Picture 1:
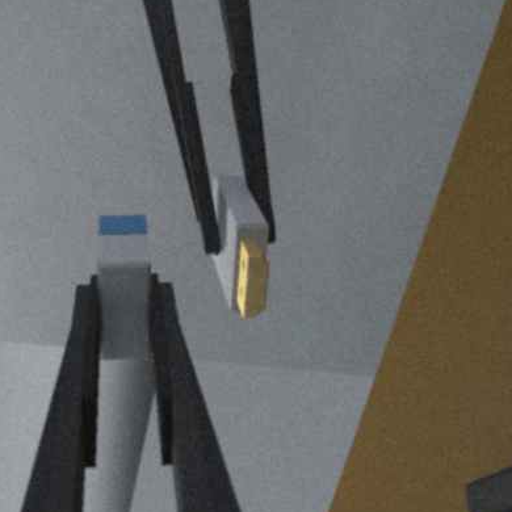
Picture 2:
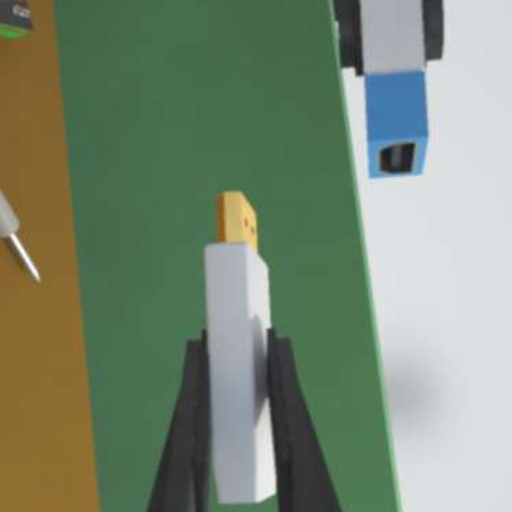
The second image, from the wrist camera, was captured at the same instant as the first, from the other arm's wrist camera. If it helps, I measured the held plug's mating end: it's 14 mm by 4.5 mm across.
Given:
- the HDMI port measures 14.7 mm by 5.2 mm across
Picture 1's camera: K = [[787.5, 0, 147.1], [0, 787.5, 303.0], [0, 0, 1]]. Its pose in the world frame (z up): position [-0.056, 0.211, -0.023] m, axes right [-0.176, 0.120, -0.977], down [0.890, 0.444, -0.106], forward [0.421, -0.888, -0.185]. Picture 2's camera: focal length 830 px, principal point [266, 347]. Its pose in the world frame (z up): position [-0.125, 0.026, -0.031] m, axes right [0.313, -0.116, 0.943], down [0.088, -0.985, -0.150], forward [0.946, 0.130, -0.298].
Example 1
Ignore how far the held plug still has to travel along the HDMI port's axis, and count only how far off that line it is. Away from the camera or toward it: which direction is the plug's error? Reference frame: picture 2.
Away from the camera.

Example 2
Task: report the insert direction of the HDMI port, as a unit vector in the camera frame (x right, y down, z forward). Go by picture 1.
[0.04, 0.43, -0.90]

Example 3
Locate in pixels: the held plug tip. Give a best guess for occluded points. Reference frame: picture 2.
[235, 203]

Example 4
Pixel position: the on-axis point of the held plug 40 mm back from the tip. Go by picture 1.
[228, 221]

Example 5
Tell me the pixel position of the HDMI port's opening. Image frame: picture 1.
[123, 259]

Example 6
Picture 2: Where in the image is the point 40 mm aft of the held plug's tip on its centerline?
[245, 440]

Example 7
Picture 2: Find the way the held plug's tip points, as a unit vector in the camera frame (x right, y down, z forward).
[-0.05, -0.99, 0.10]

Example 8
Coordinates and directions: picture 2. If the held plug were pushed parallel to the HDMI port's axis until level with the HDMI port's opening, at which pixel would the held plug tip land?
[234, 186]

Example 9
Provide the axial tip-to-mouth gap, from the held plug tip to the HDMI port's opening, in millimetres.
3 mm

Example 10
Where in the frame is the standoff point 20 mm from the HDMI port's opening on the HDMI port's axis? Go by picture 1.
[122, 224]

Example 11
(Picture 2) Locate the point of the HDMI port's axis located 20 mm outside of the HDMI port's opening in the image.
[403, 285]

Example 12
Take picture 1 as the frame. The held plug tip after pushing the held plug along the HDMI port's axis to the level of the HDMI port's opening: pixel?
[258, 293]

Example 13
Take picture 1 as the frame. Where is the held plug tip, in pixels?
[256, 287]

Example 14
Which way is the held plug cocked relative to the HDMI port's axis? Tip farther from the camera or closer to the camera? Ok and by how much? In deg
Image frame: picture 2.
0°

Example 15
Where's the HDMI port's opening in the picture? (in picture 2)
[396, 159]

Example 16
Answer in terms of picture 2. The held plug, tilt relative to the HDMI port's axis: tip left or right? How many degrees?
left, 1°

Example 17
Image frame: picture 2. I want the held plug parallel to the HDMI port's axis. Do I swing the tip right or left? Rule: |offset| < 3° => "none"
none
